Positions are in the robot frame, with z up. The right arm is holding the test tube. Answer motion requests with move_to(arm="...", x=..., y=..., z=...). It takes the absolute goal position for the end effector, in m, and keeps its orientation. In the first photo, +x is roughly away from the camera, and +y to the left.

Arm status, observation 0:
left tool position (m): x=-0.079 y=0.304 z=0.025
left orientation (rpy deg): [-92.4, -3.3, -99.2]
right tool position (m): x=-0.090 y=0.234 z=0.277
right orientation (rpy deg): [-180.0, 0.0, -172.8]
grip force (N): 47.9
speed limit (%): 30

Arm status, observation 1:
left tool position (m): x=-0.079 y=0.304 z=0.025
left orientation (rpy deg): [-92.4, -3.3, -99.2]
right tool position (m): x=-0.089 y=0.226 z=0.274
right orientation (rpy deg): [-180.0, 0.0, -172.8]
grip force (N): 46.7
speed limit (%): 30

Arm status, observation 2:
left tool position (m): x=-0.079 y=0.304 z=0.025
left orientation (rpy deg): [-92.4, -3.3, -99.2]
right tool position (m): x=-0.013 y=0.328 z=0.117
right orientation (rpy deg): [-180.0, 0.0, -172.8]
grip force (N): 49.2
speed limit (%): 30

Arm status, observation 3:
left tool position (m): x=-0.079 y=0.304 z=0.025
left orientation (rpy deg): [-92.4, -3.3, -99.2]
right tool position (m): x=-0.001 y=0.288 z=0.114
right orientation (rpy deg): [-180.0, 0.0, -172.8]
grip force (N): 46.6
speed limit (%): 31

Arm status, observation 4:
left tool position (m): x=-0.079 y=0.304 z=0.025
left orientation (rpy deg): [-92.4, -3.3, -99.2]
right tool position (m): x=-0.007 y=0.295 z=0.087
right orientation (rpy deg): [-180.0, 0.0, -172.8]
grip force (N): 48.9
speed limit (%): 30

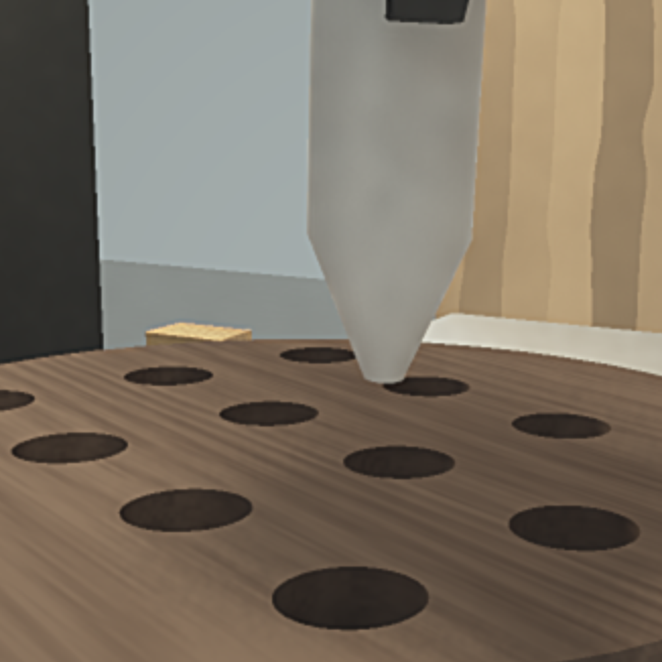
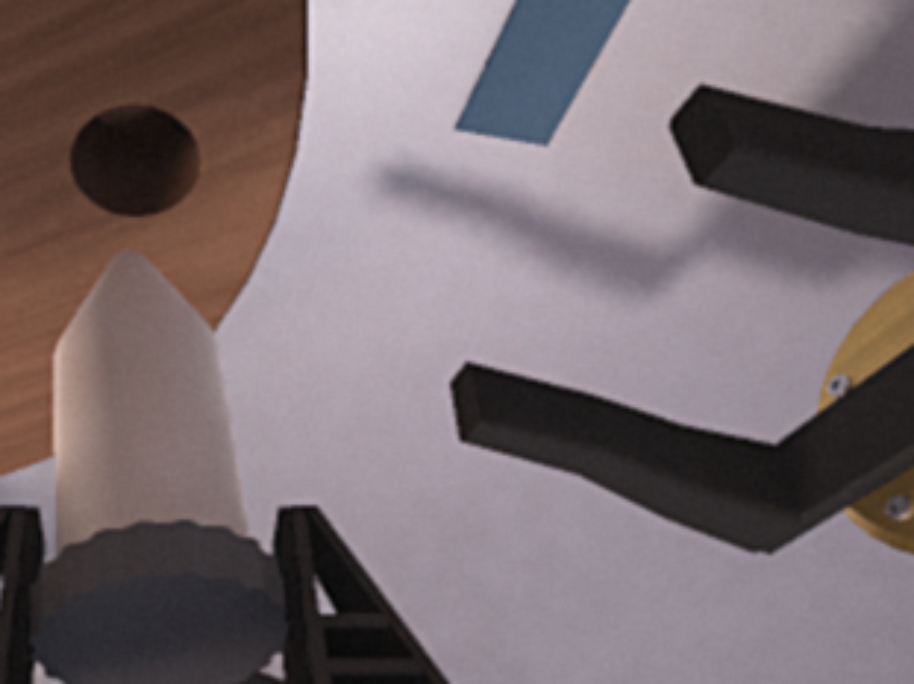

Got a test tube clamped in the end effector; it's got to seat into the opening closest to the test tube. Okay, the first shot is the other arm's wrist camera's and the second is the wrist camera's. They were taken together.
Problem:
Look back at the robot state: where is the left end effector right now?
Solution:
x=-0.079 y=0.304 z=0.025
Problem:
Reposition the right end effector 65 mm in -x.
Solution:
move_to(arm="right", x=-0.072, y=0.295, z=0.087)
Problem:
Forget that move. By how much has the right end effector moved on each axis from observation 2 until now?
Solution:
x=0.006 y=-0.033 z=-0.030
